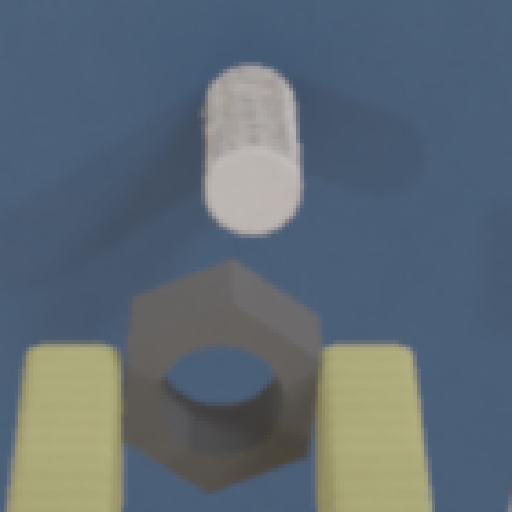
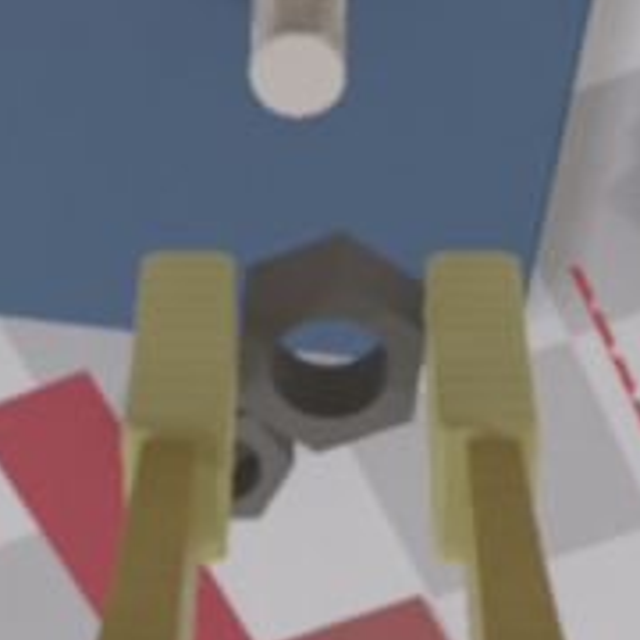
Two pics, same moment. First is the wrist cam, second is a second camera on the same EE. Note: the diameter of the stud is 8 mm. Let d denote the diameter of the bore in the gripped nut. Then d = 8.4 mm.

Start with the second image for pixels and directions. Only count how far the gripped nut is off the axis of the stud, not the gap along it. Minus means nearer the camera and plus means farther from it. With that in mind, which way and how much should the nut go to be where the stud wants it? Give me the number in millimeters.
-2.6 mm

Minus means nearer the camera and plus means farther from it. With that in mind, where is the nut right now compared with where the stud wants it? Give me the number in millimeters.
+2.6 mm

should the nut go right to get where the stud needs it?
no

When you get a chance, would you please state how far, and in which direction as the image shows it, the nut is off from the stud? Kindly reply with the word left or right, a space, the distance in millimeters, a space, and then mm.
right 2.8 mm
